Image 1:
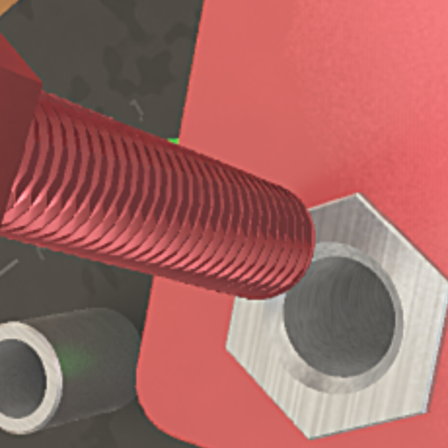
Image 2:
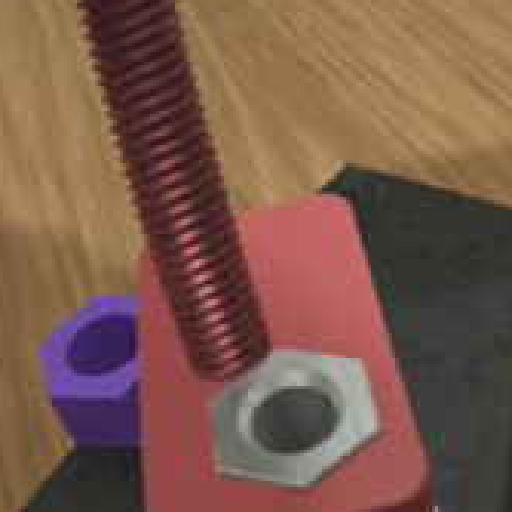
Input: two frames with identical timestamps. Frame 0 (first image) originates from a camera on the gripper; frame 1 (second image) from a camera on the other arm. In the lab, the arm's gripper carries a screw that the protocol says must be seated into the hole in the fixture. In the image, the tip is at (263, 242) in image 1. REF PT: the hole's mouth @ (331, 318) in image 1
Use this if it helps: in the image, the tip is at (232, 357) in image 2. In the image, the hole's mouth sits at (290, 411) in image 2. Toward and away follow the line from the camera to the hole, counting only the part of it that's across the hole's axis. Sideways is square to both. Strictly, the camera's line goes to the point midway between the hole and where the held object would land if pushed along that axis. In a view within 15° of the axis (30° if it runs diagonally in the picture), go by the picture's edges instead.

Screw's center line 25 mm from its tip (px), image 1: (171, 212)
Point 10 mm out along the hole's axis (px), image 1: (298, 325)
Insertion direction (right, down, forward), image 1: [0.58, 0.00, 0.81]
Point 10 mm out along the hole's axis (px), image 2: (278, 373)
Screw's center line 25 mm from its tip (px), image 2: (191, 234)
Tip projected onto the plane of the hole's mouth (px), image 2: (242, 387)
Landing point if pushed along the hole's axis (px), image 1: (290, 238)

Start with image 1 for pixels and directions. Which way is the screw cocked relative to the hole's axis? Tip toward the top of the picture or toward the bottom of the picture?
Down

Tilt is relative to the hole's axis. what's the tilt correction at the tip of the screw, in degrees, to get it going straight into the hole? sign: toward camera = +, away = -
+3°

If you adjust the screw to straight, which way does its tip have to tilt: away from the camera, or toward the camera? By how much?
Toward the camera, 3 degrees

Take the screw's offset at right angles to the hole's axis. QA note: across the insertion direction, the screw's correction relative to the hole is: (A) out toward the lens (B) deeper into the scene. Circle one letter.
A

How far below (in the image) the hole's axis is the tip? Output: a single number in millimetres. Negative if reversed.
-12

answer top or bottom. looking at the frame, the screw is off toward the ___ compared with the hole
top

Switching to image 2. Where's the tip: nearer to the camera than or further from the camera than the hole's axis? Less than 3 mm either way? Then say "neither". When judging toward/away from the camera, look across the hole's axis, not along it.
Further
